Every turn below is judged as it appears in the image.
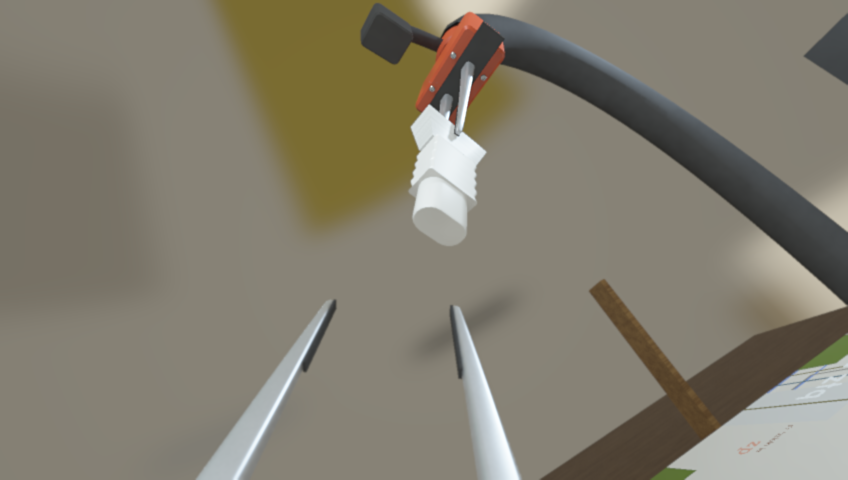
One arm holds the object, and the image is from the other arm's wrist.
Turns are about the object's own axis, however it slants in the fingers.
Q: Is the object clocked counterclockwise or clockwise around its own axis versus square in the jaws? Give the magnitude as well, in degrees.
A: clockwise, 6°
